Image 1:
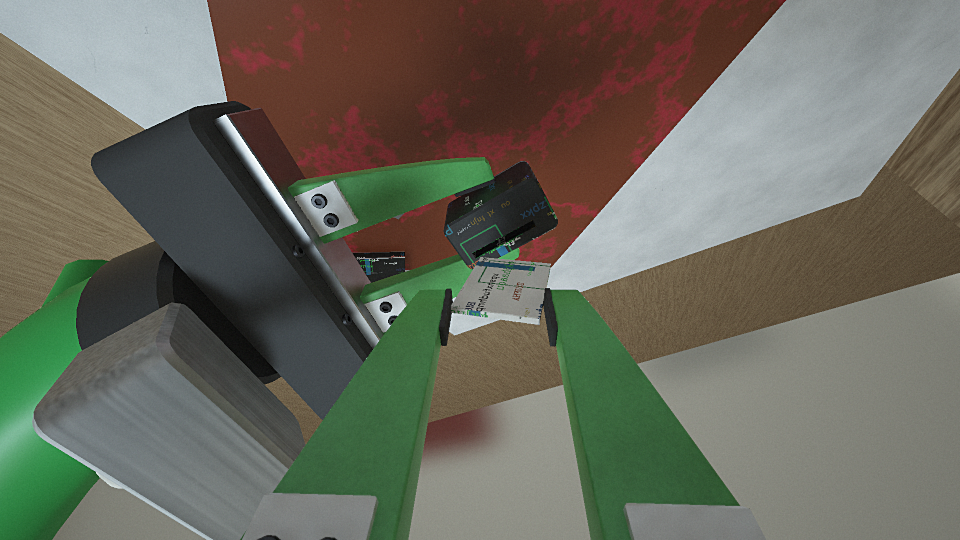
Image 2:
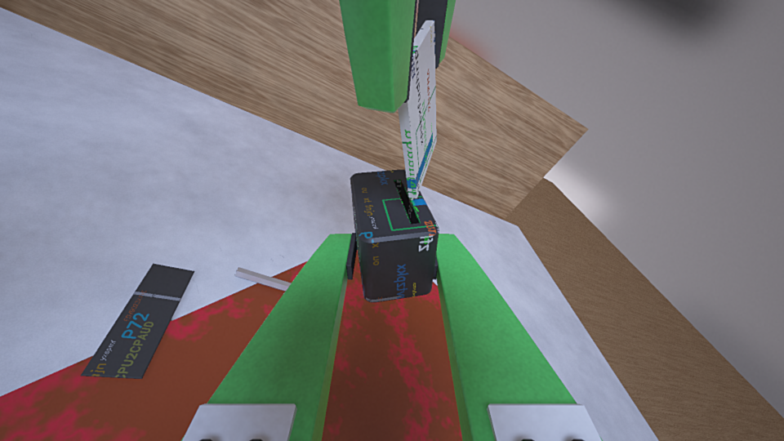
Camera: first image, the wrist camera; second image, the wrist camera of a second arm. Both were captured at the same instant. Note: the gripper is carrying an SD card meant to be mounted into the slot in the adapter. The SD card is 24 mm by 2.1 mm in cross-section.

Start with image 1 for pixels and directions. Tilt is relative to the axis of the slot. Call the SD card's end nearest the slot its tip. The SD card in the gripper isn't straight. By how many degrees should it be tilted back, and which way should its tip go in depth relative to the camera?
6°, tip toward the camera
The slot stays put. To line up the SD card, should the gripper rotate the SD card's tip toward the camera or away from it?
Rotate the tip 6° toward the camera.
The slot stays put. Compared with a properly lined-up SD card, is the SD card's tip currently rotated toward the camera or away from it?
The tip is rotated 6° away from the camera.
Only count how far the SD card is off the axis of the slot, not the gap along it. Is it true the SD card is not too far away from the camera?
No
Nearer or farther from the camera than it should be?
farther
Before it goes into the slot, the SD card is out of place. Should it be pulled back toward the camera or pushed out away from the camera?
Pulled back
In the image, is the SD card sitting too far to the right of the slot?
Yes
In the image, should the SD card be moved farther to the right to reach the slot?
No
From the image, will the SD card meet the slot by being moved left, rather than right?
Yes
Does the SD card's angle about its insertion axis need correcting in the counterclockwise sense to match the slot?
Yes.
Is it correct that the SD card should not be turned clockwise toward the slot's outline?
Yes
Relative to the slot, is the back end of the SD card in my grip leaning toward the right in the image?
No
